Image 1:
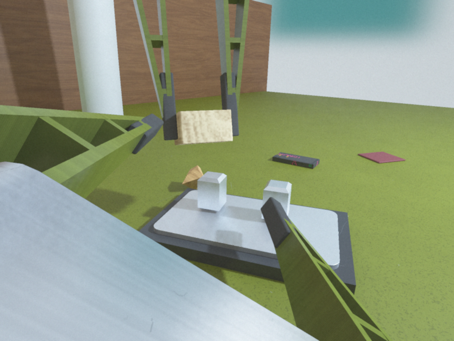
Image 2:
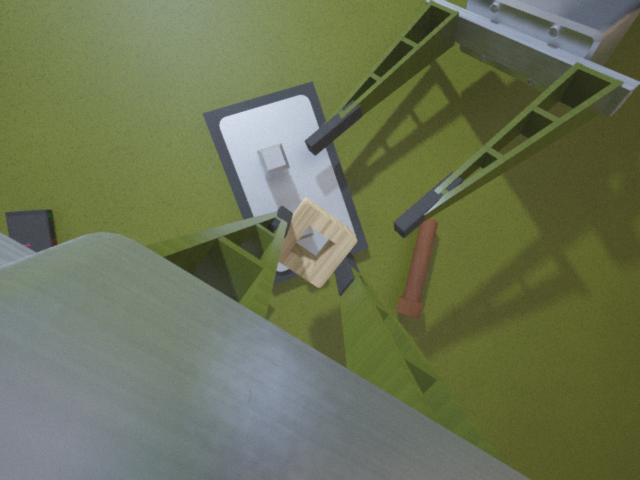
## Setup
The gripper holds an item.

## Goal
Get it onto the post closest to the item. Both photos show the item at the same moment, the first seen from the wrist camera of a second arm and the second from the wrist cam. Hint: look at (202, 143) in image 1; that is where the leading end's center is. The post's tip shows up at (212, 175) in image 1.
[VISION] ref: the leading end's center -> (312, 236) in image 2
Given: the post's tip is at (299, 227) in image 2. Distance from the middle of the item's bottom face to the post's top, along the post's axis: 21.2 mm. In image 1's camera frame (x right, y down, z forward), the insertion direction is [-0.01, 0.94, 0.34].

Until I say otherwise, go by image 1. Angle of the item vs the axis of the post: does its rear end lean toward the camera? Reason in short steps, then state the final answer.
If it were straight, the item would be seen about 75° from end-on
It's seen about 91° from end-on
Its rear end leans 91 - 75 = 16° away from the camera, so its leading end points toward the camera
Final answer: No
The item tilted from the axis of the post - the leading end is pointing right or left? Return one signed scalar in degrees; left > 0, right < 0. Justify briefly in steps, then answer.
Leading end at (202, 143)
10 mm back along its center line: (201, 126)
If it were straight, that would be at (202, 127)
The difference has a component of 1.1 px left
At about 1.65 px/mm, that's 1.1 / 1.65 = 0.7 mm
Its rear end leans asin(0.7 / 10) = 4° that way, so its leading end points right
Final answer: -4
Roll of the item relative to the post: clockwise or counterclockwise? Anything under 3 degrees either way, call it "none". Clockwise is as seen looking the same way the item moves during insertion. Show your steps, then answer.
Across its leading end, its midline runs from (177, 144) to (225, 141)
Matched to the post, that would run from (180, 144) to (225, 141)
So it's rolled about 35° counterclockwise
Final answer: Counterclockwise
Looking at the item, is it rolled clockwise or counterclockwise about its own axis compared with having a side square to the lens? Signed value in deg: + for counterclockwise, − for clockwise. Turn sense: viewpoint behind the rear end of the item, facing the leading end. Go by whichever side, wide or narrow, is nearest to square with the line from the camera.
13
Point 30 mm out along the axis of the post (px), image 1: (212, 128)
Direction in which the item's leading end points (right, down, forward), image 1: [0.07, 0.99, 0.08]
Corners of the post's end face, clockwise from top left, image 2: (287, 222), (304, 216), (310, 233), (293, 239)
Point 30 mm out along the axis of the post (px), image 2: (306, 228)
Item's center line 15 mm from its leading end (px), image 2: (312, 245)
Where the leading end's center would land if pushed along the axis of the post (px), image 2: (306, 234)
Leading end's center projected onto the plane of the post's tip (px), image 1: (202, 175)
